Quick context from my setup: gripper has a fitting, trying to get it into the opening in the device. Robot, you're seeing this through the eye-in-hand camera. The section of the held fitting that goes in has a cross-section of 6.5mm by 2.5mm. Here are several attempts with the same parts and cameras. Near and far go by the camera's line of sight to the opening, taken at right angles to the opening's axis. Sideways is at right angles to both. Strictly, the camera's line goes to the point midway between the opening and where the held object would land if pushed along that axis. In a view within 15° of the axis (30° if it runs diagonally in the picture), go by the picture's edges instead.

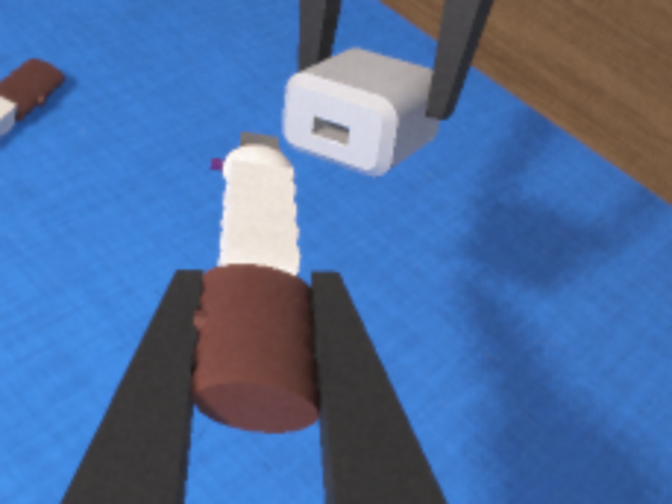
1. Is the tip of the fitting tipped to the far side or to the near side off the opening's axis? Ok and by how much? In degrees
far side, 27.8°
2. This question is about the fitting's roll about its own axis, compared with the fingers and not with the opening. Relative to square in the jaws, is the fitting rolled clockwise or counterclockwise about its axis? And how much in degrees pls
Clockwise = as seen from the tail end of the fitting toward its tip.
clockwise, 9.6°
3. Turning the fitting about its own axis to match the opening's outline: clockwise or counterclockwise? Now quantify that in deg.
counterclockwise, 5.5°
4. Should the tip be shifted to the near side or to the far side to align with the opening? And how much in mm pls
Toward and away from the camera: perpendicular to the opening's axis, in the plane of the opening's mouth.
near side, 2.2 mm
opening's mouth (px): x=330, y=131

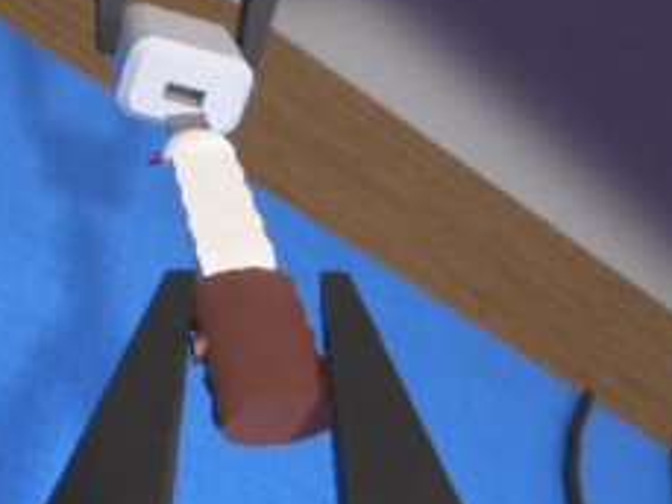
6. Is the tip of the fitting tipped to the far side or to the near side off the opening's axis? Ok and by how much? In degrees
near side, 3.0°
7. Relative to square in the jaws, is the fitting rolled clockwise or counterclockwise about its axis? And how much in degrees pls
clockwise, 1.0°
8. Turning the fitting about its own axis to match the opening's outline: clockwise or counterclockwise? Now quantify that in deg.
clockwise, 19.7°
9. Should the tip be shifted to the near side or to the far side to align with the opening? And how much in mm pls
far side, 1.3 mm
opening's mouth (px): x=183, y=96

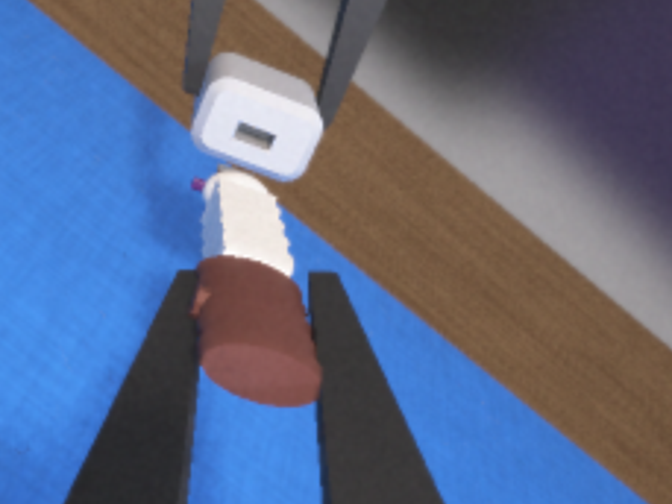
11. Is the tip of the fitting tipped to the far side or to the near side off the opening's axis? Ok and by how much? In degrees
far side, 4.1°
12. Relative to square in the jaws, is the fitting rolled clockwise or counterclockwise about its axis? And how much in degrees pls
clockwise, 20.3°
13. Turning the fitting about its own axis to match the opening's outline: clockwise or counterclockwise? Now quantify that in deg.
clockwise, 1.4°
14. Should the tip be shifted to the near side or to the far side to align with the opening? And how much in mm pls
near side, 1.2 mm
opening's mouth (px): x=254, y=137

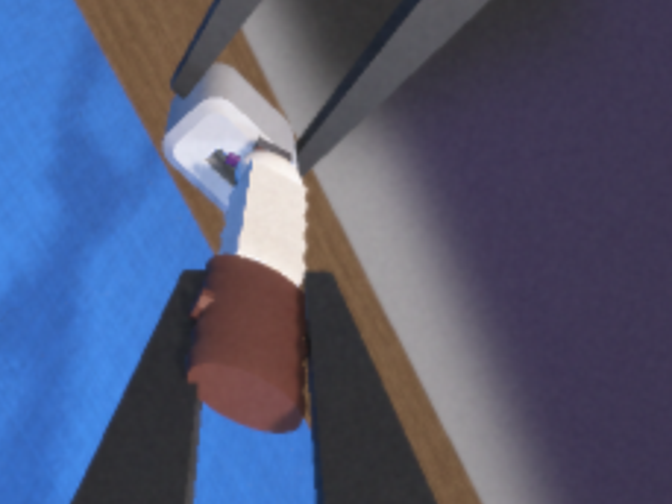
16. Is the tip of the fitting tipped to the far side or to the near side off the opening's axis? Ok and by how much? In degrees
far side, 1.5°
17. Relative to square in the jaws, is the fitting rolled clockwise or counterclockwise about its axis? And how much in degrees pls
clockwise, 28.5°
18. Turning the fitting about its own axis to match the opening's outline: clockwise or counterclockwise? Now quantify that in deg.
clockwise, 17.1°
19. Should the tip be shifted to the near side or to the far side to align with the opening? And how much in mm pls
far side, 4.3 mm
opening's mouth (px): x=226, y=168

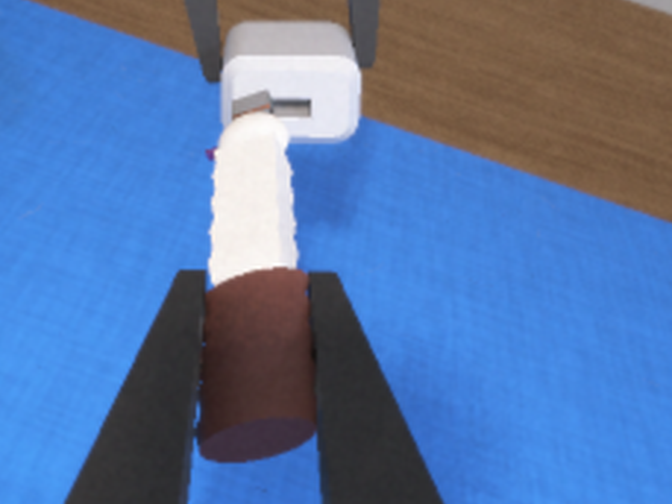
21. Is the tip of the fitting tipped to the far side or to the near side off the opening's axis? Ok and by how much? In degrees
near side, 9.8°
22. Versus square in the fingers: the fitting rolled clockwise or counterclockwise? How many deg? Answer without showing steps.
counterclockwise, 20.8°
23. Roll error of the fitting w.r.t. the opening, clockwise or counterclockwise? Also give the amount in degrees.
counterclockwise, 20.9°
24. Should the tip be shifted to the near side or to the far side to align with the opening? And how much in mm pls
far side, 1.8 mm
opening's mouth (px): x=288, y=109

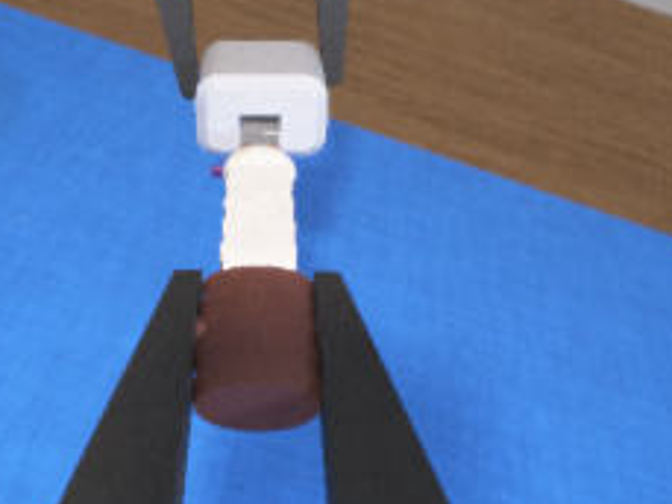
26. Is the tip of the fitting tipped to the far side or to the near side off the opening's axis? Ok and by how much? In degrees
0.0°
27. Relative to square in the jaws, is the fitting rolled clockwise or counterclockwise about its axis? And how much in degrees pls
0.0°
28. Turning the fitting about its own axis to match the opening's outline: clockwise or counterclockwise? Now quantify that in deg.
0.0°
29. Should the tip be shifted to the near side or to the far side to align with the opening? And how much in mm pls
0.0 mm
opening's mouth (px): x=259, y=124

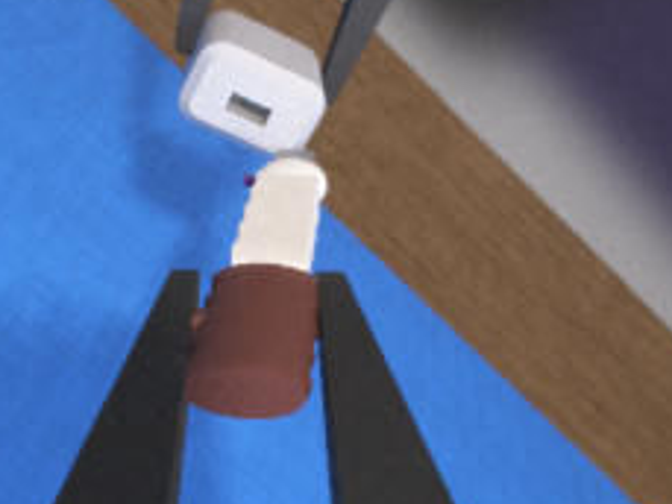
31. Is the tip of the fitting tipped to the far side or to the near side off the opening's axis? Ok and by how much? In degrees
far side, 3.7°
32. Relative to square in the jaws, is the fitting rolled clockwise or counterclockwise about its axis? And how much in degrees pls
clockwise, 0.2°
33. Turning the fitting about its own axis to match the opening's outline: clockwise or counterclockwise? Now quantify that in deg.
clockwise, 26.2°
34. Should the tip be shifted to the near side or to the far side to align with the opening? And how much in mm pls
near side, 8.3 mm
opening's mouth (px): x=247, y=110

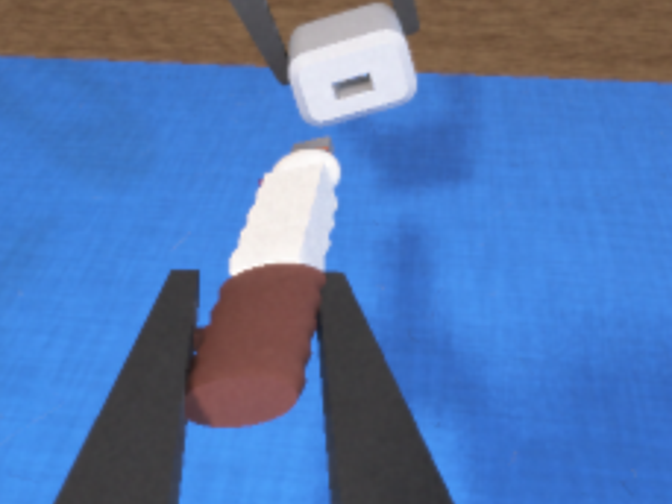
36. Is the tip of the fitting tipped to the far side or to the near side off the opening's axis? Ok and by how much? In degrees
far side, 1.5°
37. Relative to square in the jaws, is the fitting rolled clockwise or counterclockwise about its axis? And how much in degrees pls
counterclockwise, 18.1°
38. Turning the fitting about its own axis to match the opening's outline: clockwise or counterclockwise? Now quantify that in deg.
counterclockwise, 0.2°
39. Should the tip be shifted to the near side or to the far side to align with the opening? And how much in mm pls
near side, 1.1 mm
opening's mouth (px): x=352, y=87
